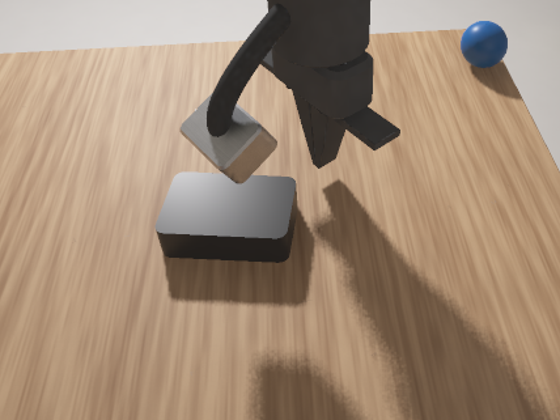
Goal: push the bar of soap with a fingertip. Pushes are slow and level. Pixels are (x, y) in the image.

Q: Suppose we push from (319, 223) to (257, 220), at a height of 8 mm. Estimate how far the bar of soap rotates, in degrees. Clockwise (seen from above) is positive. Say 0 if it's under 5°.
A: 0
